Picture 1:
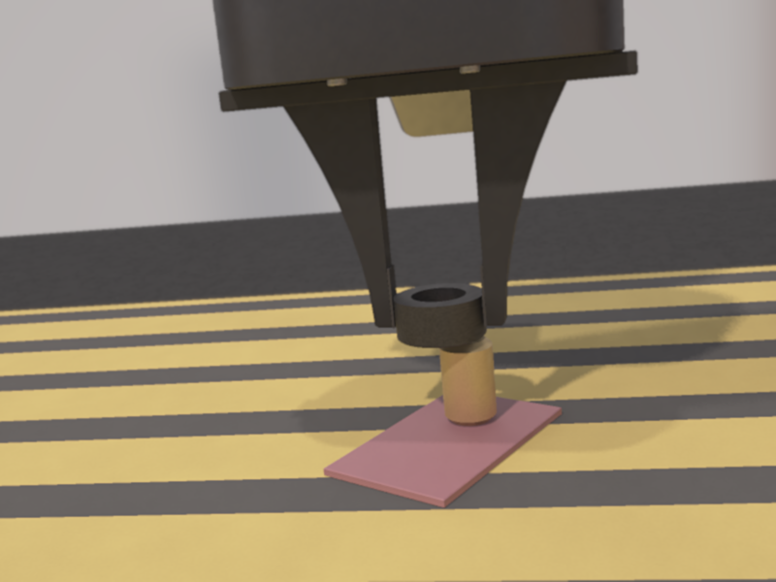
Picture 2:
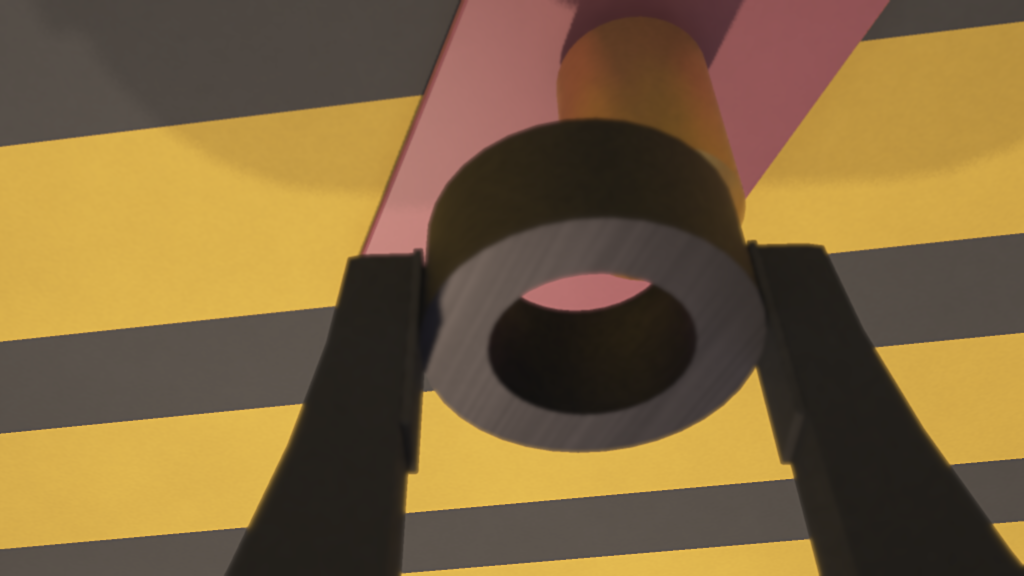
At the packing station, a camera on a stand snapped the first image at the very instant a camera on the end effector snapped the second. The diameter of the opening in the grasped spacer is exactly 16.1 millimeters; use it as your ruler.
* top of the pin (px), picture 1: [465, 338]
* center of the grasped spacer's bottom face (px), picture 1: [441, 334]
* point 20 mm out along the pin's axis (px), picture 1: [460, 271]
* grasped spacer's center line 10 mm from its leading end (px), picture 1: [439, 301]
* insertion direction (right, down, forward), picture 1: [0.09, 0.97, 0.24]
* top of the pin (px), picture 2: [659, 232]
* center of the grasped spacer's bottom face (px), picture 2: [581, 244]
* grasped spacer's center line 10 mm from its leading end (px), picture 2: [590, 330]
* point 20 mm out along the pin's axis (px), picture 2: [693, 415]
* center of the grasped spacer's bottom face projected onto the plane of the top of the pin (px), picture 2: [580, 233]
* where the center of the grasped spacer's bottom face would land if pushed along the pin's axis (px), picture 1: [442, 338]
